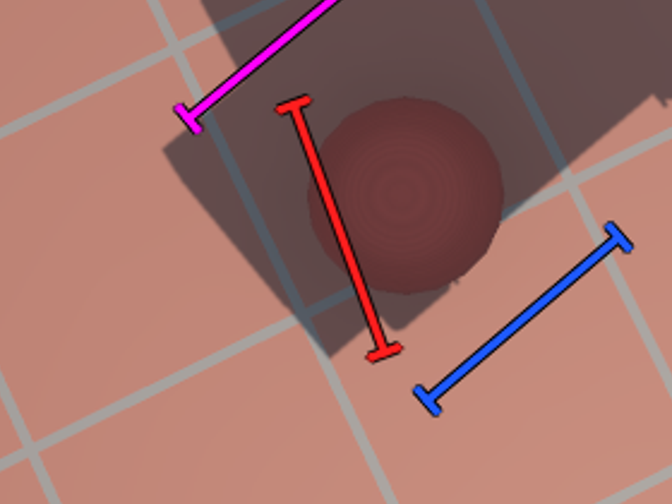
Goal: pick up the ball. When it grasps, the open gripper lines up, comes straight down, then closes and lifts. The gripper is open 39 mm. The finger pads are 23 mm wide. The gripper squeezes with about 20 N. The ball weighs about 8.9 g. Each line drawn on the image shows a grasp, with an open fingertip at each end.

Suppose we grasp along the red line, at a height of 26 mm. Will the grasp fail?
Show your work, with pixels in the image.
Open fingertips: [293, 104] and [384, 352]
Way in: clear.
The fingers overlap it by 5 mm from their tips.
They meet a corner or a slope.
That's too steep for friction to hold.
Answer: Yes
